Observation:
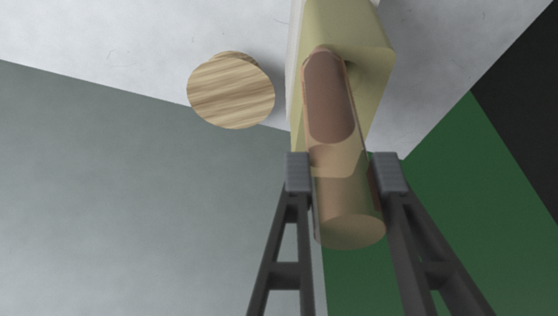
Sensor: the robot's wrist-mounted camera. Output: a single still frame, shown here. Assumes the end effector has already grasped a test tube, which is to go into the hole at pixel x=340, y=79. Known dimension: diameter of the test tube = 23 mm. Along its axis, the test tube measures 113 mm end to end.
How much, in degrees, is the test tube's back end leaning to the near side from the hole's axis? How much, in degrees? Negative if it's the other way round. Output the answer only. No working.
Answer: 0

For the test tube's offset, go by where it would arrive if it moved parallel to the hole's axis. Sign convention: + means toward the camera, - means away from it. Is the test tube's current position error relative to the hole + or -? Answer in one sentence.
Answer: The error is +.

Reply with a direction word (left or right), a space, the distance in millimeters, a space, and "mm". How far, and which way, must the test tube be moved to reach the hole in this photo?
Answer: right 8.4 mm

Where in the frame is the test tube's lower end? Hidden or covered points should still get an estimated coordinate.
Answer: (319, 50)

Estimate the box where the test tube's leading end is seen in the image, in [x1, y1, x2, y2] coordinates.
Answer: [314, 45, 324, 54]

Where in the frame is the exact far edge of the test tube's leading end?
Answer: (320, 54)

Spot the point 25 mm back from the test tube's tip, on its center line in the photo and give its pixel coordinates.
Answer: (323, 76)

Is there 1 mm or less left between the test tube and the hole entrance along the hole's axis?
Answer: Yes

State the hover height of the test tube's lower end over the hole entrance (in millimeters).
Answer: 0.2 mm

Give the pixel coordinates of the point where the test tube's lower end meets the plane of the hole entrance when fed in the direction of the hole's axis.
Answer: (319, 50)
